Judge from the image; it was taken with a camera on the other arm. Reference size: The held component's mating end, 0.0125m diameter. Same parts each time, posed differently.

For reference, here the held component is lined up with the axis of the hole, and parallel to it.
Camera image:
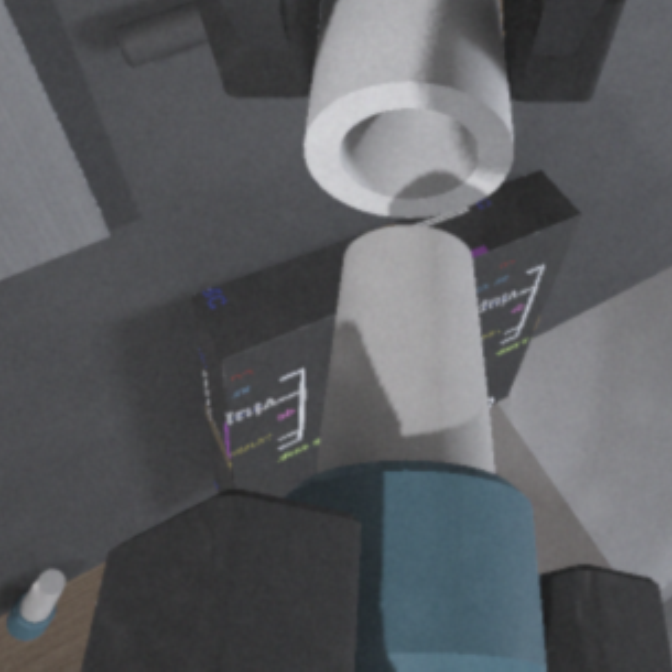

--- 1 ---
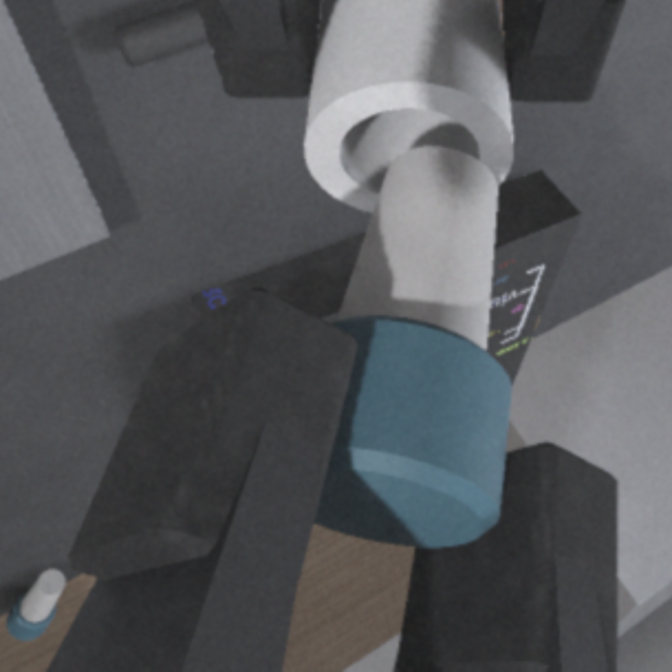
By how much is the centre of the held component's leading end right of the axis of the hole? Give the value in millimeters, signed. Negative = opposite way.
3.1

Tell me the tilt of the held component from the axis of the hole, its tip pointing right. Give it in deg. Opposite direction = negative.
10

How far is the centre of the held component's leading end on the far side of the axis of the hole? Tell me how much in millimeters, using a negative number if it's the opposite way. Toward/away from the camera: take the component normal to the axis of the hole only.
3.0

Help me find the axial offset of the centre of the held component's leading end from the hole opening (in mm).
1.1 mm

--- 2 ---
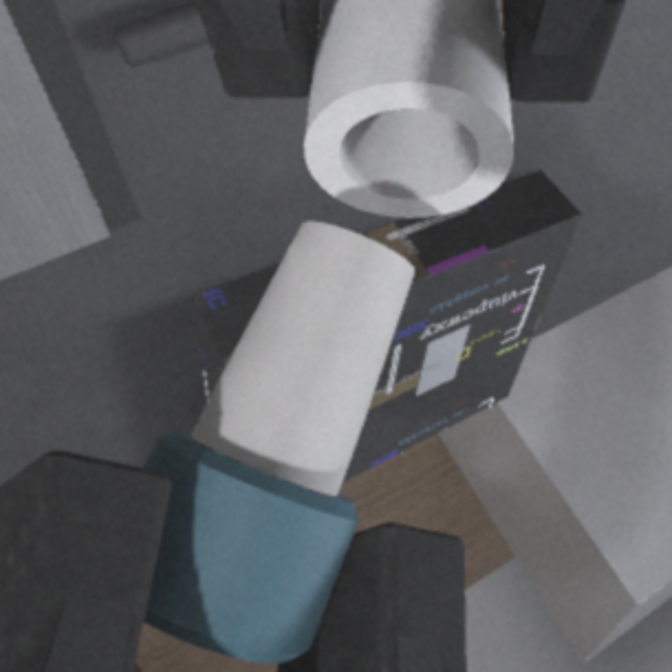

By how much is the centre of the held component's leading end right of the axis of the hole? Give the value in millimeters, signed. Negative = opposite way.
-4.4

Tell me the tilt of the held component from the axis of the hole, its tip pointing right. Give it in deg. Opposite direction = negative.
20

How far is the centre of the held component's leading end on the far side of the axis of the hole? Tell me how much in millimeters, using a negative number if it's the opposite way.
2.3

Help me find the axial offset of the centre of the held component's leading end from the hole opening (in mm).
9.1 mm

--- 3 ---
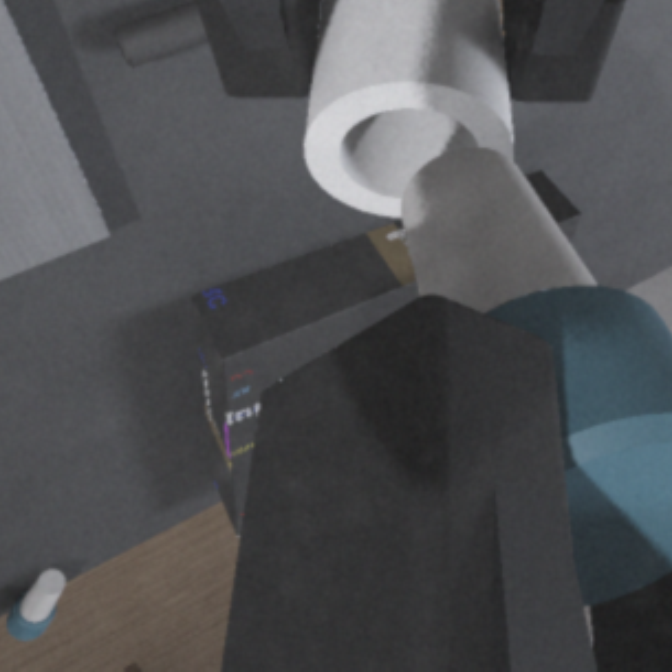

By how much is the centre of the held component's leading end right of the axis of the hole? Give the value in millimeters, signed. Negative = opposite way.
4.8

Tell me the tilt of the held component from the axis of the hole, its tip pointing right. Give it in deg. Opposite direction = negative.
-13

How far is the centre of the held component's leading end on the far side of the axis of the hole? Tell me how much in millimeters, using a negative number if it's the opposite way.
-3.1

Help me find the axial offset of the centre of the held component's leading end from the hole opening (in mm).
7.6 mm

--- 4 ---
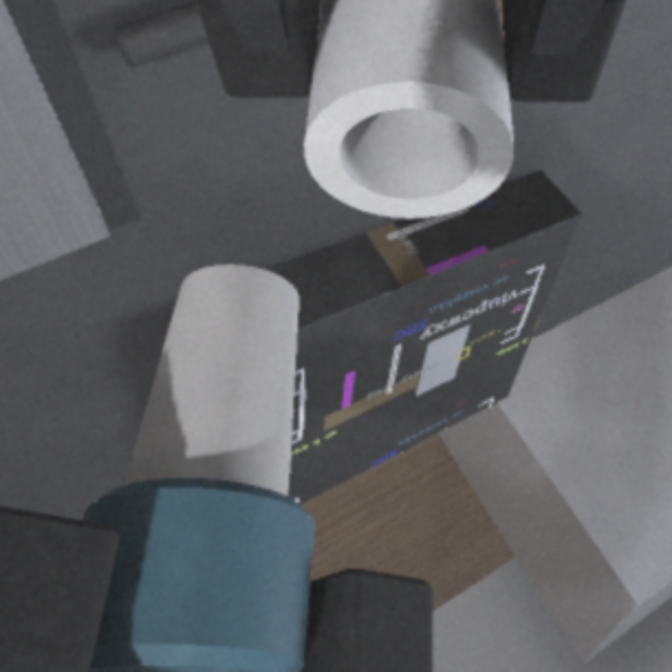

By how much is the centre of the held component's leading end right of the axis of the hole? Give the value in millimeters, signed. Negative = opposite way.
-14.7

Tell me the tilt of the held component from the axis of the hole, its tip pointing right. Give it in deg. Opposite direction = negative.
0

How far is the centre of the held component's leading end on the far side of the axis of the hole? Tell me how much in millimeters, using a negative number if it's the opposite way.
10.9

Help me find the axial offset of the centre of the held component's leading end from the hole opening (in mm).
10.1 mm
